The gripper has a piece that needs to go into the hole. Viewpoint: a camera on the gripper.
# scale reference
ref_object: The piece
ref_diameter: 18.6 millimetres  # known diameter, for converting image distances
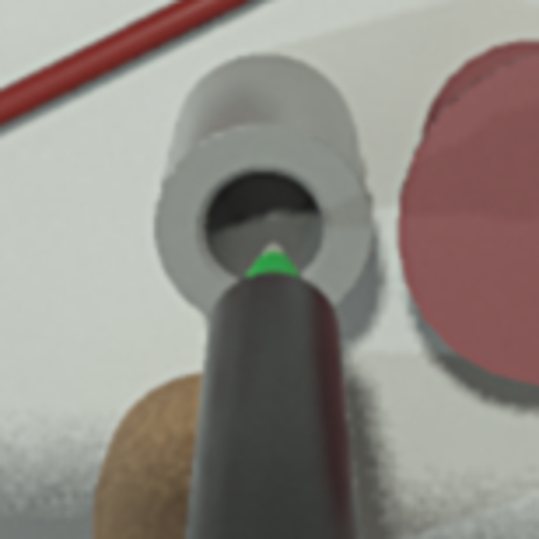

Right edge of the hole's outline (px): [324, 232]
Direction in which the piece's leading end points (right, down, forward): [-0.04, -0.42, 0.91]
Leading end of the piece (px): [273, 248]
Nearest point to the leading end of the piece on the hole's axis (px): [263, 248]
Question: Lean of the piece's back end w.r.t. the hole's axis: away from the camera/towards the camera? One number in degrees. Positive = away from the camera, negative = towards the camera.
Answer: 0.0
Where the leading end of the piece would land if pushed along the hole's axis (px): [273, 232]
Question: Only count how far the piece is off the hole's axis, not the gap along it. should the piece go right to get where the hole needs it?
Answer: no
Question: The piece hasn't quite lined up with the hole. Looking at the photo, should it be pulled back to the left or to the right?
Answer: It should be pulled back to the left.
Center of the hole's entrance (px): [264, 231]
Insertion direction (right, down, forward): [-0.04, -0.42, 0.91]
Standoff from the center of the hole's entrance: 8.1 mm
